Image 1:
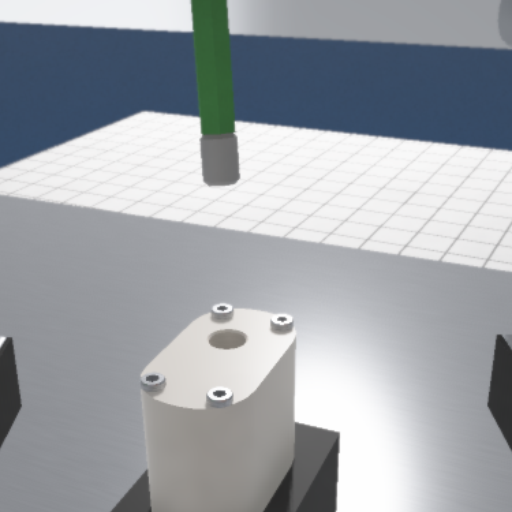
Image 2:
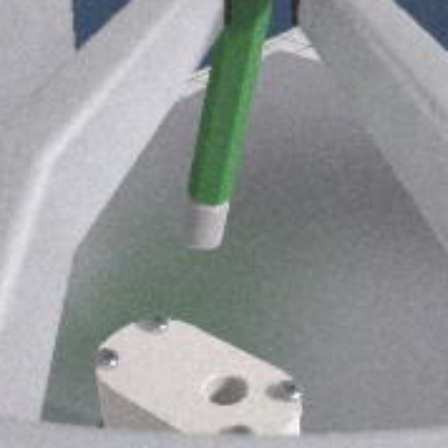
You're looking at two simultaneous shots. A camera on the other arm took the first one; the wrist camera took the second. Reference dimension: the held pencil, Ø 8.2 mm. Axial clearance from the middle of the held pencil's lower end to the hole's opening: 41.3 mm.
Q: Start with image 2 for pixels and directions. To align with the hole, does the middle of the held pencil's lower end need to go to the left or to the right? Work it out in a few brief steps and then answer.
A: Leading end at [199, 240], hole at [225, 388]
Gap along the axis ≈ 41.3 mm
Pushed straight in, it lands at [203, 384]
Its miss has a component of 21.1 px to the left
Scale that way ≈ 4.68 px/mm
Offset = 21.1 / 4.68 = 4.5 mm
So: right
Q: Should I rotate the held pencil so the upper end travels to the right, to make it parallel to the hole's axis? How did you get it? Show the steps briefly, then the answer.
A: Leading end at [199, 240]
30 mm back along its center line: [226, 106]
If it were straight, that would be at [195, 104]
The difference has a component of 31.0 px to the right
At about 5.74 px/mm, that's 31.0 / 5.74 = 5.4 mm
Its upper end leans asin(5.4 / 30) = 10° that way, so its leading end points to the left
So: no
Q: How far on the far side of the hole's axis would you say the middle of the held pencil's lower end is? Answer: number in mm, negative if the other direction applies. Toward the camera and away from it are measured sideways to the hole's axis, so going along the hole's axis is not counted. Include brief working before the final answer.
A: Image 2: leading end at [199, 240], hole at [225, 388]
Image 1: leading end at [221, 184], hole at [227, 339]
Let g be the gap along the axis, d the offset away from image 2's camera, and s the offset to the right in image 2
s ≈ -4.5 mm
In image 2 it looks 29.1 mm out along the axis: 0.68 g + 0.73 d + 0.01 s = 29.1
In image 1 it looks 33.8 mm out along the axis: 0.87 g - 0.12 d + 0.47 s = 33.8
Solving: g = 41.5 mm, d = 1.3 mm
So: 1.3
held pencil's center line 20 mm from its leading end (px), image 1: [215, 89]
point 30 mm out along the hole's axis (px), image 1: [223, 224]
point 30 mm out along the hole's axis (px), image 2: [223, 288]
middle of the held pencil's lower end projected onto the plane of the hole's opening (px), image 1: [226, 348]
